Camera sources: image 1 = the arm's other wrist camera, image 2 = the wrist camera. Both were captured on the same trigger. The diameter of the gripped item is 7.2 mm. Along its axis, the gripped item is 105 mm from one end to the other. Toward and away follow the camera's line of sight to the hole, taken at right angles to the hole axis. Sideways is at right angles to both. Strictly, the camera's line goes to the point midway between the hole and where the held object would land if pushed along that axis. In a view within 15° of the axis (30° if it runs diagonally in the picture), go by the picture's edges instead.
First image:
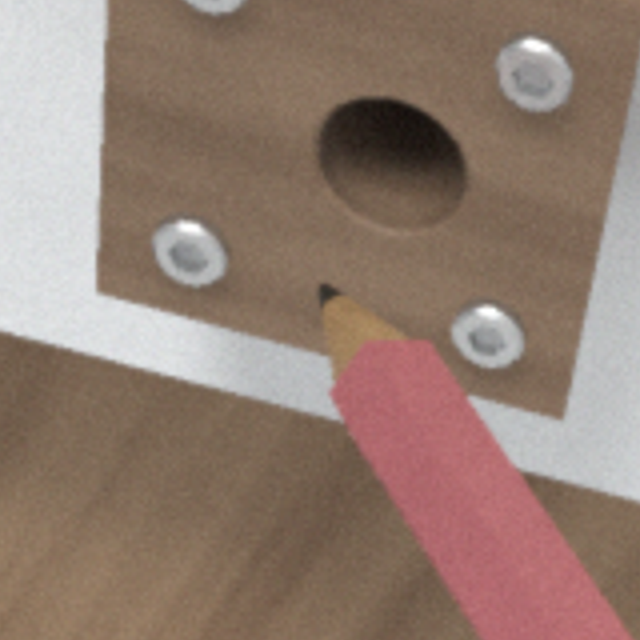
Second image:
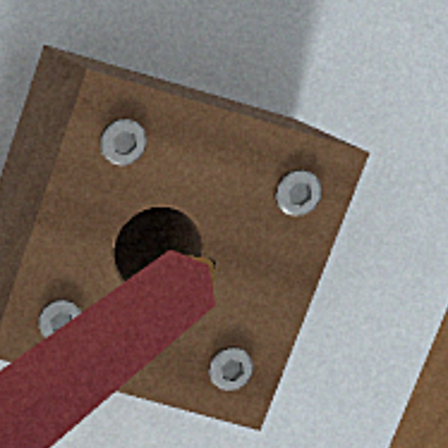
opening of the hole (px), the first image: (391, 168)
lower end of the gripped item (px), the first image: (323, 288)
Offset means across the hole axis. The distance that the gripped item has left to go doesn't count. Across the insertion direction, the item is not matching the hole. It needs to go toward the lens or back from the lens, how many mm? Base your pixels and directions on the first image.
Toward the lens, 2 mm.
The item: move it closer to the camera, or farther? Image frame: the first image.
Closer
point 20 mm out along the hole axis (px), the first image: (332, 377)
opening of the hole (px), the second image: (158, 251)
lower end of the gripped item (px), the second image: (211, 262)
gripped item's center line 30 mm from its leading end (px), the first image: (523, 591)
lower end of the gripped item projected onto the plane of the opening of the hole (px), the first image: (354, 183)
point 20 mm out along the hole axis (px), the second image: (211, 298)
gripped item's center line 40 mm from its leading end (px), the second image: (62, 379)
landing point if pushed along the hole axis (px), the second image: (183, 239)
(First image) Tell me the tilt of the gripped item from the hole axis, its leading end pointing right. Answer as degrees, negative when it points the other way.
-27
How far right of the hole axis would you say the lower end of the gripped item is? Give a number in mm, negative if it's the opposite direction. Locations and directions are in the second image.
2
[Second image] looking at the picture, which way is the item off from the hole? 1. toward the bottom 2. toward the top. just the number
2
